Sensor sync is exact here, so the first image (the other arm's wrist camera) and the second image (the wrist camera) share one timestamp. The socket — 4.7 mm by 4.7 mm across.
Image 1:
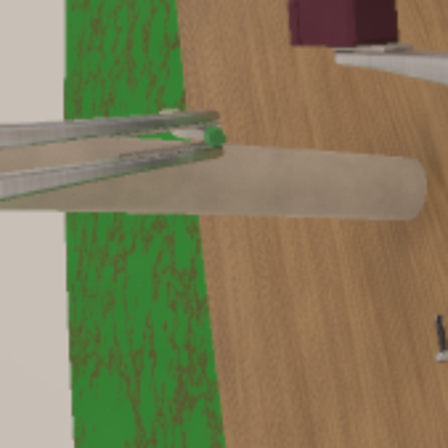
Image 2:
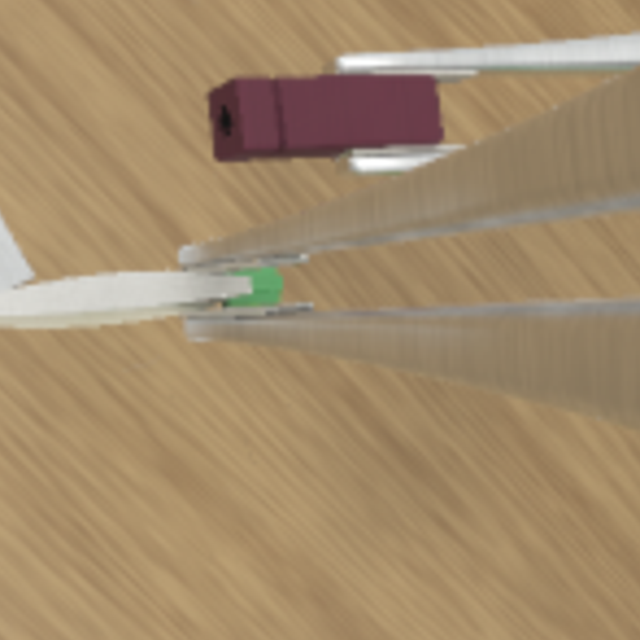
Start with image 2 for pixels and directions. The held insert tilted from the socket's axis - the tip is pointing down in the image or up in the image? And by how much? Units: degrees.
0.4° down
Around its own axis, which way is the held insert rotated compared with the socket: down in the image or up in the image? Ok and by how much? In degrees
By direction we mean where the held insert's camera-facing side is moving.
Unclear from this view: somewhere between 27.0° up and 9.0° down. I'd look again from closer, or from another side.
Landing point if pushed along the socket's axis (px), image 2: (315, 282)
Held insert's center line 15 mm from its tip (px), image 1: (202, 131)
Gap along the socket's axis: 6.0 mm
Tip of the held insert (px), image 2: (275, 285)
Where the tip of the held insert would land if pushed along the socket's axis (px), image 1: (224, 141)
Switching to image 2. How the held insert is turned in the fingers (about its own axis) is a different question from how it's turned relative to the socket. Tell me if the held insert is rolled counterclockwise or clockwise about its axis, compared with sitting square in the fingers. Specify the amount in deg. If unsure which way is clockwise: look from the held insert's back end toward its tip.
Can't tell exactly from this view: somewhere between 7.0° clockwise and 28.0° counterclockwise. A closer look or another angle would help.
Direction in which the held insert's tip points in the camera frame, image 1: [0.30, 0.00, -0.95]
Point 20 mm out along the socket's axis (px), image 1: (284, 23)
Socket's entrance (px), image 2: (225, 121)
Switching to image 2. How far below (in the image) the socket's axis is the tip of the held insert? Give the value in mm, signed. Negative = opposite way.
+23.3
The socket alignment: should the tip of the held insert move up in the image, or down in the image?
Up
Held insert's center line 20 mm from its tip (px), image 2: (134, 297)
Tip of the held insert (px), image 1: (217, 138)
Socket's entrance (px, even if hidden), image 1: (311, 21)
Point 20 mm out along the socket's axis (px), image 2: (99, 126)
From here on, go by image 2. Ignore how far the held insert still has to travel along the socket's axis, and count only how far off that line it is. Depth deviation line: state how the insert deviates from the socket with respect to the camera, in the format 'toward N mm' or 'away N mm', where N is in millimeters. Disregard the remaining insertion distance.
toward 25.9 mm
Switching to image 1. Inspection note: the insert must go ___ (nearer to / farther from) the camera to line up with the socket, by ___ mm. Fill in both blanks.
Farther from, 16.9 mm
